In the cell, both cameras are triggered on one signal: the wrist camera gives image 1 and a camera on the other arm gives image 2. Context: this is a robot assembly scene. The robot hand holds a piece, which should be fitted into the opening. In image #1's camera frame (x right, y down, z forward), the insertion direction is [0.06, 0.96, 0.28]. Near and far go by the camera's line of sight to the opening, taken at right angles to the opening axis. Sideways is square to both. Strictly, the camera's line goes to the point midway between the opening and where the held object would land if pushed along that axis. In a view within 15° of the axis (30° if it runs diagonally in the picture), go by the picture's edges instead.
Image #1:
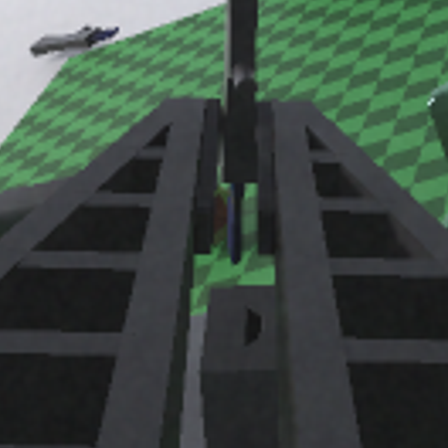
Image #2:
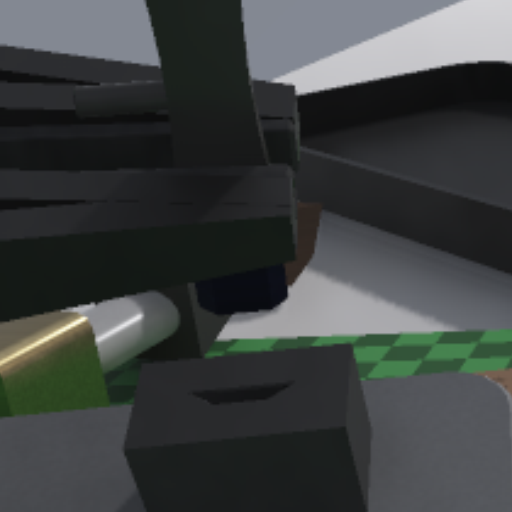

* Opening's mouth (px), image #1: x=253, y=325
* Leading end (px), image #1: x=234, y=254
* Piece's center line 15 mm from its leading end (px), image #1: x=238, y=128
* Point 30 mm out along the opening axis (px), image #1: x=236, y=80
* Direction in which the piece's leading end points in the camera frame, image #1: [-0.03, 0.98, 0.18]
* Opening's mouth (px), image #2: x=240, y=394
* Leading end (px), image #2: x=244, y=308
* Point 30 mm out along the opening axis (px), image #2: x=151, y=97
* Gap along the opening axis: 8.1 mm
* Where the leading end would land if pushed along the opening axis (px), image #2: x=264, y=379
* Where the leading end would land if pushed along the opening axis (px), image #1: x=239, y=317

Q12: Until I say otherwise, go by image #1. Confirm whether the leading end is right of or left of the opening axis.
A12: Left

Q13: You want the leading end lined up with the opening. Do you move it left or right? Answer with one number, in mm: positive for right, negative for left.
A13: 1.6

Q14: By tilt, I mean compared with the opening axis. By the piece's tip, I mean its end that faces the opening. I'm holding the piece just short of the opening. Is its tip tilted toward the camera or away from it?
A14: Toward the camera.

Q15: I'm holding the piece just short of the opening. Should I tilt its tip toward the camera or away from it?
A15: Away from the camera.

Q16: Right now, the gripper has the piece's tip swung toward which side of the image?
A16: Left

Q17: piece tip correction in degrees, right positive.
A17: 5.3

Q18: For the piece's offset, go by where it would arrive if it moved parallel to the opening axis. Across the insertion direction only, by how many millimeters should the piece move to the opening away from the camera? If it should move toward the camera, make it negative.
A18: -2.1 mm

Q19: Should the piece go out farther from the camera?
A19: No

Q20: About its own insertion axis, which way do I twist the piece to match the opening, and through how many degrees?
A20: Clockwise, through 7.4 degrees.

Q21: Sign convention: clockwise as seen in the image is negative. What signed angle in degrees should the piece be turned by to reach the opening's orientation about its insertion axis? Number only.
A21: -7.4

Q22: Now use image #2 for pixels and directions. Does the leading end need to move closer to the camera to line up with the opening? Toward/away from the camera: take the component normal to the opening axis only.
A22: Yes

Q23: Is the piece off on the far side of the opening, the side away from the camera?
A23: Yes
